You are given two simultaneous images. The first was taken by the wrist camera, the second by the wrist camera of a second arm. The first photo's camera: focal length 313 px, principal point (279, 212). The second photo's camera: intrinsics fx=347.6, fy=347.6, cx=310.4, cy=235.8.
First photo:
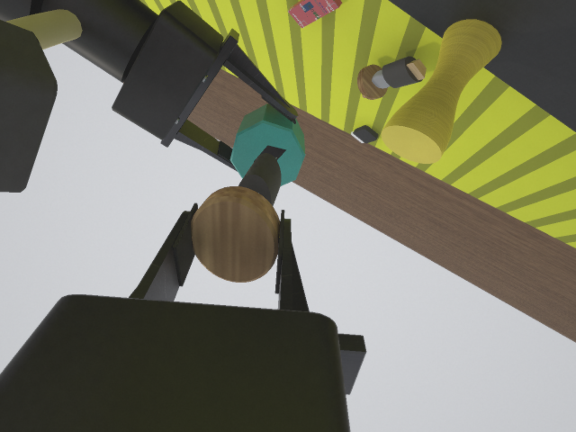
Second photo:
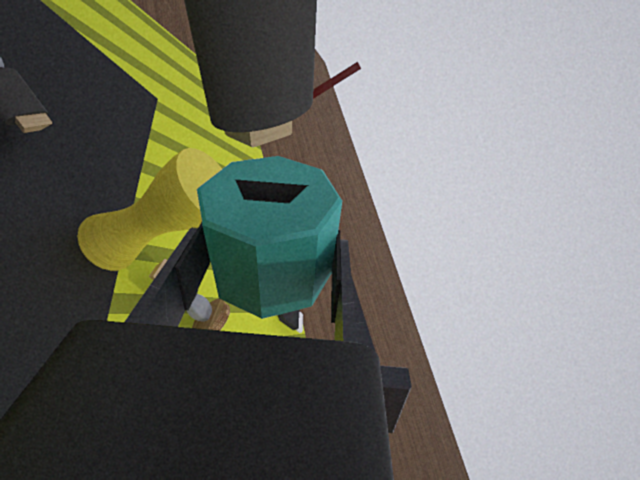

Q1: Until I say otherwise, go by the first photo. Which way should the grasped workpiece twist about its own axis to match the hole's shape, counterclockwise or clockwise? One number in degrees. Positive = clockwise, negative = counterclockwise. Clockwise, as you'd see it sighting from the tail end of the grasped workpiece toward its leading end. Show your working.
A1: Across its leading end, its midline runs from (261, 172) to (275, 174)
Matched to the hole, that would run from (262, 169) to (273, 178)
So it's rolled about 36° counterclockwise
Answer: 36
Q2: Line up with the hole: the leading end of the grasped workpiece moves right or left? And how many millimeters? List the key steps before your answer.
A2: Leading end at (268, 173), hole at (267, 158)
Gap along the axis ≈ 21.5 mm
Pushed straight in, it lands at (270, 159)
Its miss has a component of 3.4 px right
Scale that way ≈ 1.43 px/mm
Offset = 3.4 / 1.43 = 2.4 mm
Answer: 2.4 mm left
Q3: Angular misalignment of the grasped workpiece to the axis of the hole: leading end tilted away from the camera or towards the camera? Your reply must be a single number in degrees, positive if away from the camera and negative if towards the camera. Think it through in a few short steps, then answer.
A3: If it were straight, the grasped workpiece would be seen about 28° from end-on
It's seen about 24° from end-on
Its tail end leans 28 - 24 = 4° towards the camera, so its leading end points away from the camera
Answer: 4
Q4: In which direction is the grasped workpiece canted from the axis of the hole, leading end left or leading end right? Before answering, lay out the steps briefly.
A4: Leading end at (268, 173)
50 mm back along its center line: (250, 209)
If it were straight, that would be at (261, 218)
The difference has a component of 12.4 px left
At about 1.96 px/mm, that's 12.4 / 1.96 = 6.3 mm
Its tail end leans asin(6.3 / 50) = 7° that way, so its leading end points right
Answer: right
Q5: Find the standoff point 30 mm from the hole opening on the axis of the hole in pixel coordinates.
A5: (263, 178)
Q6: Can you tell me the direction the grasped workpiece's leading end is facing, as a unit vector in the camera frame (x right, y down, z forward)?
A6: [0.15, -0.47, 0.87]
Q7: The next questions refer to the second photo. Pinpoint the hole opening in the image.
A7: (269, 191)
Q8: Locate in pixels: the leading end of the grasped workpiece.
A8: (265, 133)
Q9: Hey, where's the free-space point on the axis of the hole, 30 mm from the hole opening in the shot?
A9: (266, 111)
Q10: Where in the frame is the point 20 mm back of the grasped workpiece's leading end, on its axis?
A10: (260, 72)
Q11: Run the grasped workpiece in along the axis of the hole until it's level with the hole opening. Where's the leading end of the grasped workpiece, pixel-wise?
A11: (267, 187)
